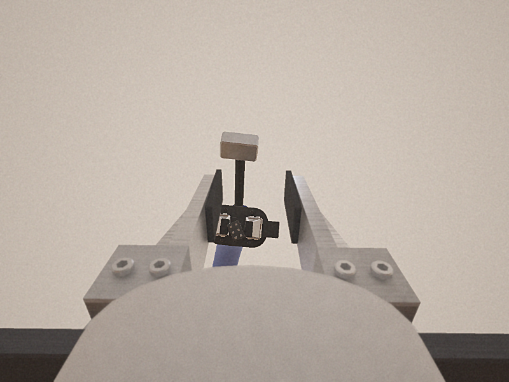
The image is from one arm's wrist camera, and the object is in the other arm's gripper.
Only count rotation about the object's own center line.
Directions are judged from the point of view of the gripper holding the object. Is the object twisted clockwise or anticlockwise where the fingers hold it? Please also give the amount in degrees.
29 degrees clockwise

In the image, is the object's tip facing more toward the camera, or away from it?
Toward

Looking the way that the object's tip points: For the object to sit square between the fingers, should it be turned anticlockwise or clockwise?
Anticlockwise
